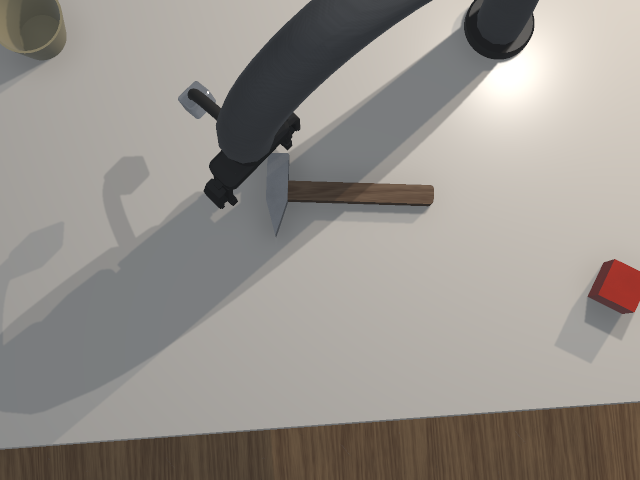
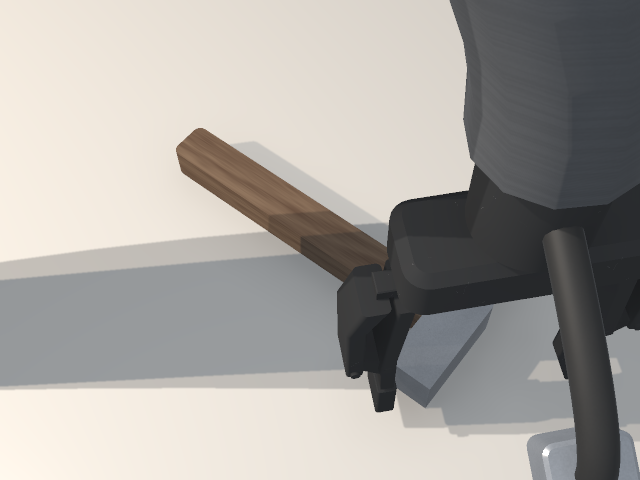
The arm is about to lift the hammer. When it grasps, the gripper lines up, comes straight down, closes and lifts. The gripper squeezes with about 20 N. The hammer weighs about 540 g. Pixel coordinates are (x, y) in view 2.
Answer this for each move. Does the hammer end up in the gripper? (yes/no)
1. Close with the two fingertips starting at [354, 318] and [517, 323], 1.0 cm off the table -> yes
